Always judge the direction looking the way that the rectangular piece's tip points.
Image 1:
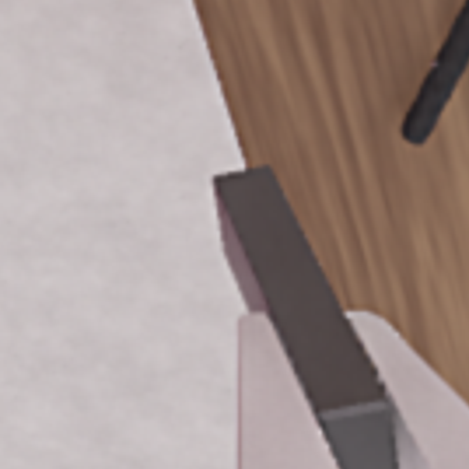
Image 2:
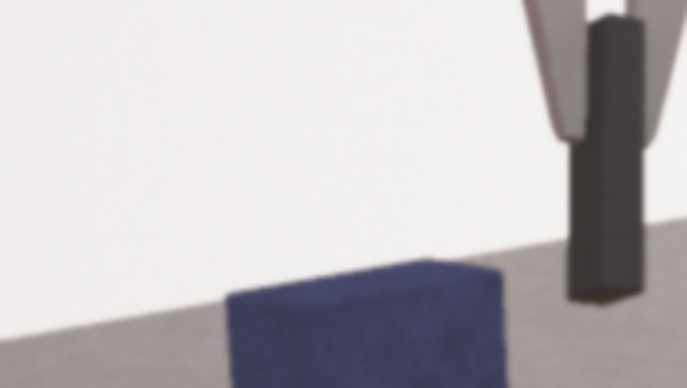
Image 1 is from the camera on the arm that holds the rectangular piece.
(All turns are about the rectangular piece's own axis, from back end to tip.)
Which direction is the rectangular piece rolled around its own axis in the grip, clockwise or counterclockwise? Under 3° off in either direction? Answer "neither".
counterclockwise
